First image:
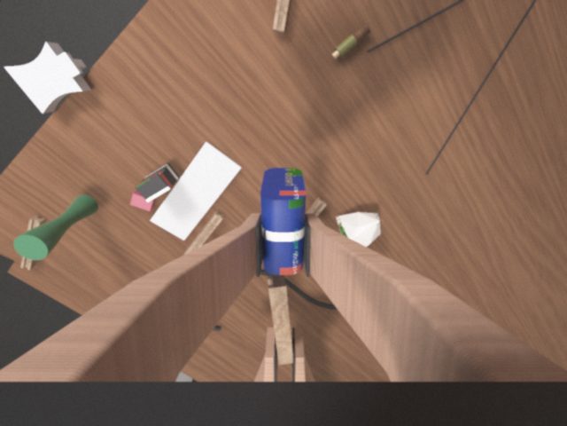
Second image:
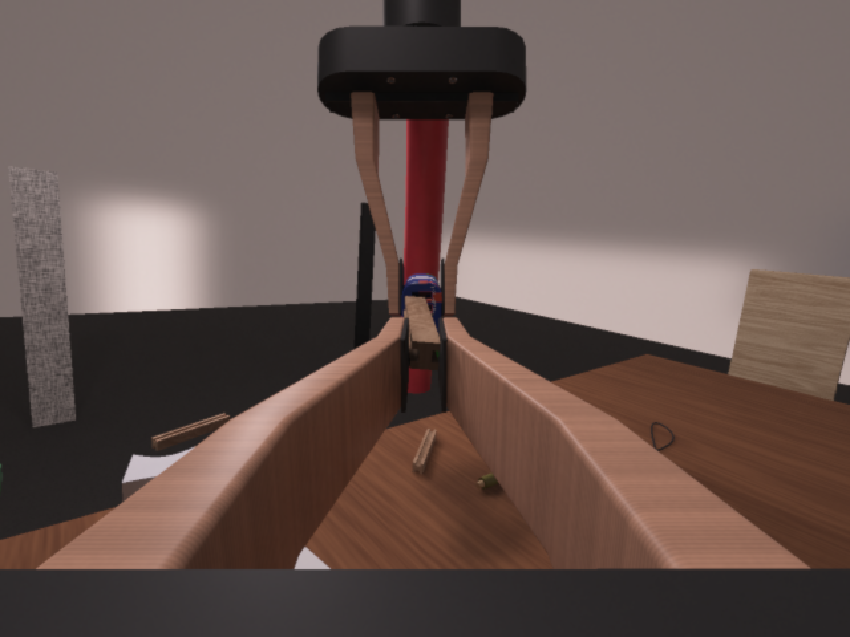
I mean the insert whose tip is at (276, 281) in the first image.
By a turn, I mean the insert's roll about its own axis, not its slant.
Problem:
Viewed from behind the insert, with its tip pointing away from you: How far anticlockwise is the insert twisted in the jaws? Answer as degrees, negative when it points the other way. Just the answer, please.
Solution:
-6.3
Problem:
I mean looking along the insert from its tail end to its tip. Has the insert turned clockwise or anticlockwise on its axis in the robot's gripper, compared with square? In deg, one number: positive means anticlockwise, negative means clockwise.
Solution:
-6.3
